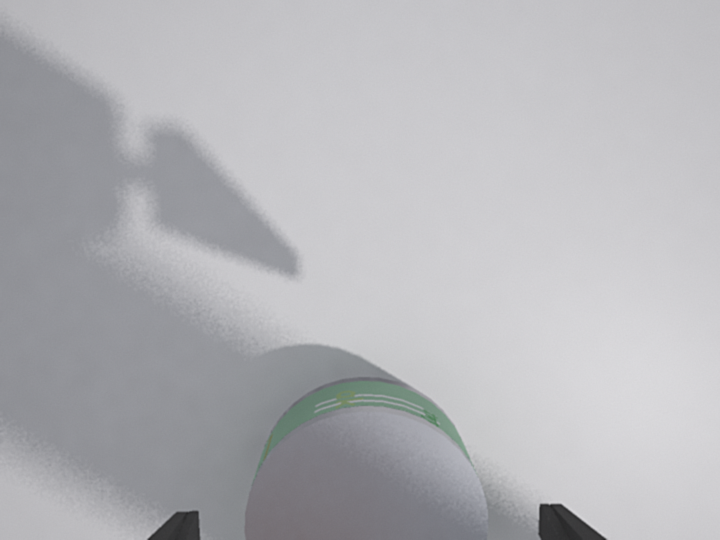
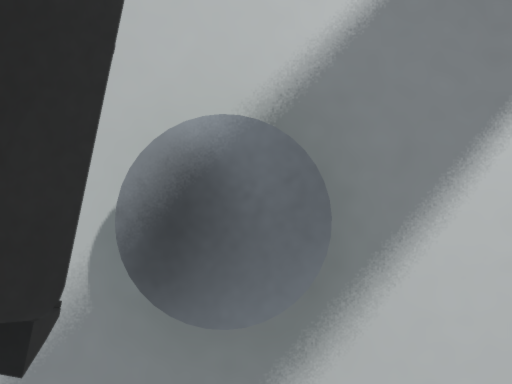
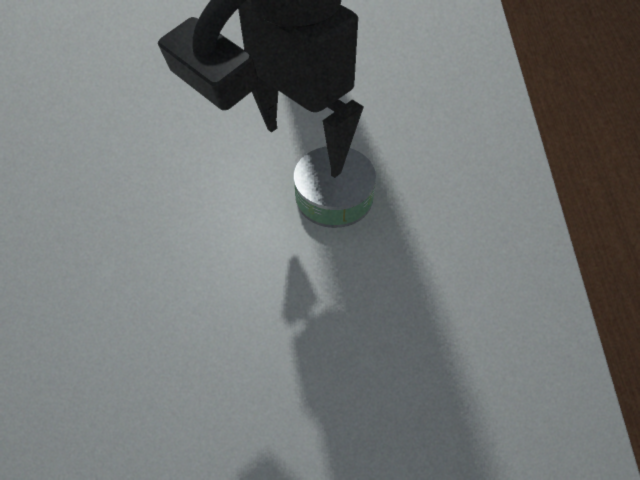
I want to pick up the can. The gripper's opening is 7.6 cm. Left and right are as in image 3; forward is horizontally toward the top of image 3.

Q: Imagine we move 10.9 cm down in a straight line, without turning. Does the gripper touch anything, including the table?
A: Yes
